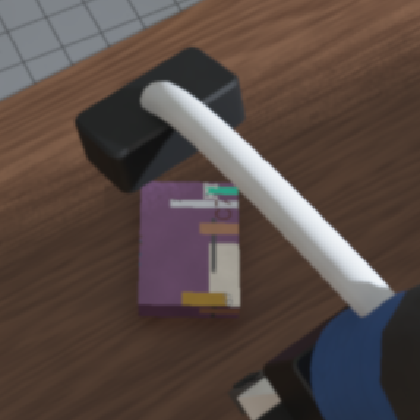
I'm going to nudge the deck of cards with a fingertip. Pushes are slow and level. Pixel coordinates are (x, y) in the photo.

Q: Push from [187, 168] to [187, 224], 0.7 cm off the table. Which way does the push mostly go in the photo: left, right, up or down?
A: down

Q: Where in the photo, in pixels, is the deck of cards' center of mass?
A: [188, 248]

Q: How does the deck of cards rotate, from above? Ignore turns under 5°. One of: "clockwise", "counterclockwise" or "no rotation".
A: no rotation
